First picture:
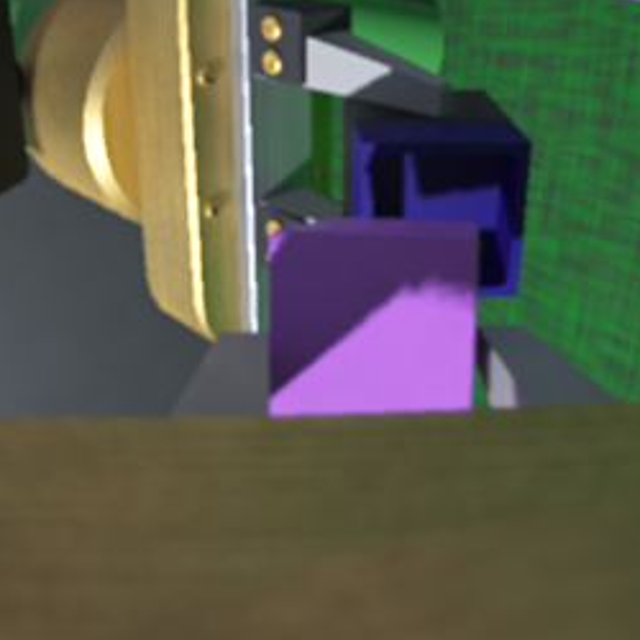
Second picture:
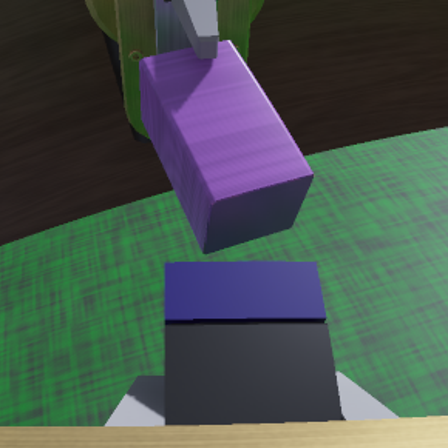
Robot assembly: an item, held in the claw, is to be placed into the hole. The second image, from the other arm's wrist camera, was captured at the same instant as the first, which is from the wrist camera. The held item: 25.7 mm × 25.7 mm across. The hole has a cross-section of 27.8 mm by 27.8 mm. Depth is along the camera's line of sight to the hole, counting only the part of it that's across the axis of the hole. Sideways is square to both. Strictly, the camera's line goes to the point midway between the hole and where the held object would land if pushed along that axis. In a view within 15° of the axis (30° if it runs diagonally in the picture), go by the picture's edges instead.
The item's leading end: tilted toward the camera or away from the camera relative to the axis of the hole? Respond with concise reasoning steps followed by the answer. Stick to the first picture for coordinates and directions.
Leading end at (401, 293)
30 mm back along its center line: (384, 317)
If it were straight, that would be at (429, 386)
The difference has a component of 70.9 px toward the camera
At about 5.94 px/mm, that's 70.9 / 5.94 = 11.9 mm
Its back end leans asin(11.9 / 30) = 23° that way, so its leading end points away from the camera
Final answer: away
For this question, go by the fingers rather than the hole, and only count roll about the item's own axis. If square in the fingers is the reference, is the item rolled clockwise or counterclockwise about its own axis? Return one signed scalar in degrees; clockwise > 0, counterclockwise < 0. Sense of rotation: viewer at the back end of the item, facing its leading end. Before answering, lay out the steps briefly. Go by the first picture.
Across its leading end, its midline runs from (328, 290) to (475, 296)
Square in the fingers, that would run from (328, 293) to (475, 293)
So it's rolled about 2° clockwise
Final answer: 2
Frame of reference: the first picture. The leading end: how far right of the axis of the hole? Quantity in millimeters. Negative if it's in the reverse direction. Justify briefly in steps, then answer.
Leading end at (401, 293), hole at (444, 223)
Gap along the axis ≈ 18.1 mm
Pushed straight in, it lands at (388, 250)
Its miss has a component of 61.3 px left
Scale that way ≈ 5.21 px/mm
Offset = 61.3 / 5.21 = 11.8 mm
Final answer: -11.8
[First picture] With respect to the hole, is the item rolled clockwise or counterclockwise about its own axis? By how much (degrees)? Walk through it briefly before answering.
Across its leading end, its midline runs from (328, 290) to (475, 296)
Matched to the hole, that would run from (328, 290) to (475, 296)
So it's rolled about 0°
Final answer: 0°
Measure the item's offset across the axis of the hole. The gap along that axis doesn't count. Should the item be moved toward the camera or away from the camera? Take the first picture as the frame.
toward the camera
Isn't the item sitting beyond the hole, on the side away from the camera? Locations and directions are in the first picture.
Yes
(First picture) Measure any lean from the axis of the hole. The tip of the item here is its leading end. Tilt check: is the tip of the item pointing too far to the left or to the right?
right
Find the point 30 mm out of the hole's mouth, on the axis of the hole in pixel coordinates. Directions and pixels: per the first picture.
(476, 294)
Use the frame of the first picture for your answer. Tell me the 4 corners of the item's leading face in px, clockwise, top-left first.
(330, 217), (478, 222), (471, 369), (327, 362)
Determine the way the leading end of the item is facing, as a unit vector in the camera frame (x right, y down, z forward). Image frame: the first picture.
[0.21, -0.13, 0.97]
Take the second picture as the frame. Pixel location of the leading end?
(256, 217)
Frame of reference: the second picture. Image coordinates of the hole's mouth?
(235, 304)
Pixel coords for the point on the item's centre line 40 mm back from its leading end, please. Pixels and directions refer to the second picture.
(194, 99)
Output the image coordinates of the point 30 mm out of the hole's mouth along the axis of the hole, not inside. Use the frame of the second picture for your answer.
(227, 211)
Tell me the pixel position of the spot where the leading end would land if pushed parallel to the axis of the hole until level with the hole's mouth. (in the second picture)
(264, 277)
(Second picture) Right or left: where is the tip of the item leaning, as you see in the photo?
right
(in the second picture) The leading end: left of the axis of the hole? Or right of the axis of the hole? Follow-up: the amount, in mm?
right, 7.1 mm
